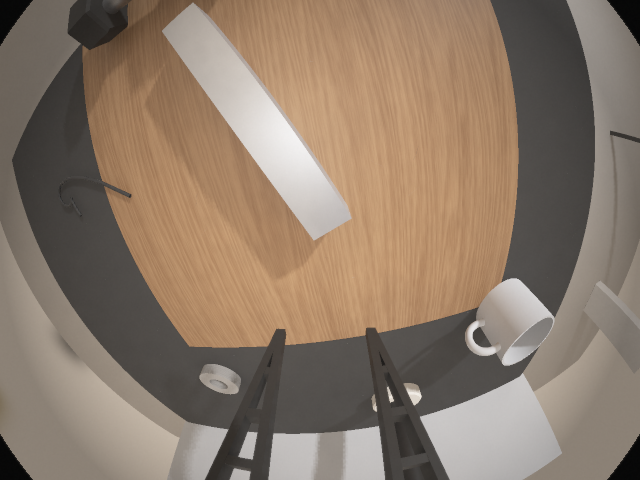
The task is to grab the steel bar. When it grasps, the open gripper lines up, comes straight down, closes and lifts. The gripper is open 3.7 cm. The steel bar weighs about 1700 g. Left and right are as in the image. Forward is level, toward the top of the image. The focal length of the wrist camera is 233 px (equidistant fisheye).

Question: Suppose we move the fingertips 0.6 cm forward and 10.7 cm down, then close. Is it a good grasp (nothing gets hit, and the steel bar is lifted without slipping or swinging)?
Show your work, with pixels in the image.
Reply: Open fingertips: [302, 228] and [347, 228]
Their height above the table: 0.7 cm
Way in: clear.
The fingers overlap it by 2.4 cm from their tips.
They only catch its edge, so the first finger pushes it aside.
Answer: No.

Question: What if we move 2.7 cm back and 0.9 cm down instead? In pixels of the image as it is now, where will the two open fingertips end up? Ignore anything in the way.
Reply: [292, 350] and [357, 349]

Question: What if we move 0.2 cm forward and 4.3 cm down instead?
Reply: [294, 275] and [355, 274]

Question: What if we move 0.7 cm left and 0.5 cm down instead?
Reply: [272, 323] and [349, 323]

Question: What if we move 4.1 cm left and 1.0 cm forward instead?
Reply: [199, 309] and [273, 314]

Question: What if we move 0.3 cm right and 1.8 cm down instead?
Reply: [294, 306] and [365, 305]

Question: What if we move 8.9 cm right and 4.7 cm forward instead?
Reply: [492, 241] and [540, 239]

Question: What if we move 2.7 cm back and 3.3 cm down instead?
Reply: [295, 321] and [353, 320]

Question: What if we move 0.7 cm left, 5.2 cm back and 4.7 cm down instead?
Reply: [290, 330] and [339, 330]
